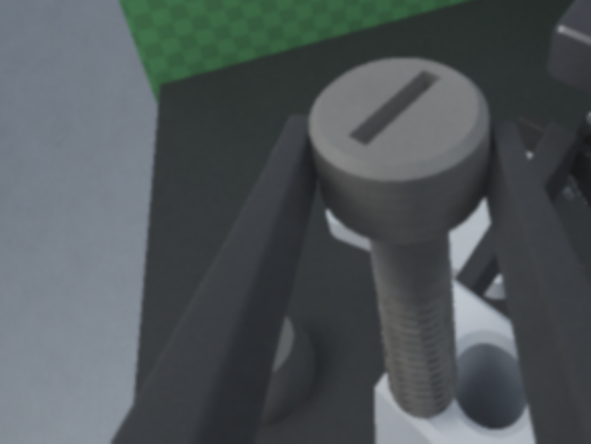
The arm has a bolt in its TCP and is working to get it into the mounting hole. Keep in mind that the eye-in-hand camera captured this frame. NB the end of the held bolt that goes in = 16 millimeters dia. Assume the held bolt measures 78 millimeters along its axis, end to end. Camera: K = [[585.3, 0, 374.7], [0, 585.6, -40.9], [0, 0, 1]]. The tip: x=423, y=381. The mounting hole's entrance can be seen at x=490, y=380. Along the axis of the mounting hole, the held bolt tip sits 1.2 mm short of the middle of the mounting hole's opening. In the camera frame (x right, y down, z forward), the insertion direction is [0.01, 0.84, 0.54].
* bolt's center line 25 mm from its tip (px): x=416, y=309
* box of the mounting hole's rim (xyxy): [452, 339, 529, 426]
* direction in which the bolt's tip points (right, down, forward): [0.09, 0.90, 0.42]
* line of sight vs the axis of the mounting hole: 23°
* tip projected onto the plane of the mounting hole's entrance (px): x=422, y=383

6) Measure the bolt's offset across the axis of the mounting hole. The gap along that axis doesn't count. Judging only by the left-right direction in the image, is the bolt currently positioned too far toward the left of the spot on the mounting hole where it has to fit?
Yes

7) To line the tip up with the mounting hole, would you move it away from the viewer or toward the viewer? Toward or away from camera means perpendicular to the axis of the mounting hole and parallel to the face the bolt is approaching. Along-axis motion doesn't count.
away

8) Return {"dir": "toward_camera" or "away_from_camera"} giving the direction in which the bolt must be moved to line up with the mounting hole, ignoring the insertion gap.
{"dir": "away_from_camera"}

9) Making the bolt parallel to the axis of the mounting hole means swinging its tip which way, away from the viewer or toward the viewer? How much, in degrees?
6° away

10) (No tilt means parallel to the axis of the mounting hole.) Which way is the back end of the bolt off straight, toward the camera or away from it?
Away from the camera, by 6°.

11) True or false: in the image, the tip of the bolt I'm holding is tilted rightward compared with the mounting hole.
True

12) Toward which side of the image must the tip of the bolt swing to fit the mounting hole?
Left
